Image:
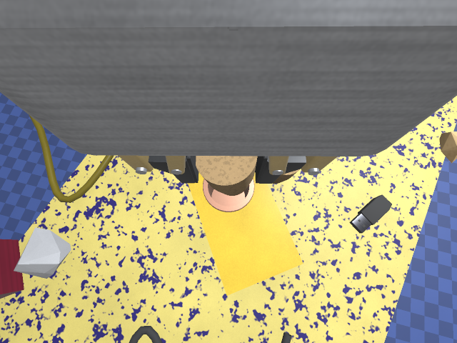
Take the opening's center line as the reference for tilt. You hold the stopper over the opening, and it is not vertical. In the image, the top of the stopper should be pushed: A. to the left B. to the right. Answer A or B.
B
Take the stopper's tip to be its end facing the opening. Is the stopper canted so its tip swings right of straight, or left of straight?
Right
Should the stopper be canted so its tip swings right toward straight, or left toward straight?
Left
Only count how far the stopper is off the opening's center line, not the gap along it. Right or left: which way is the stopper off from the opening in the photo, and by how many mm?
Right, 2.4 mm
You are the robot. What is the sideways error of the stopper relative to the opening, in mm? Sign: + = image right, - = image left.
+2.4 mm
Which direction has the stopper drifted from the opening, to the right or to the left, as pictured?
It has drifted to the right.
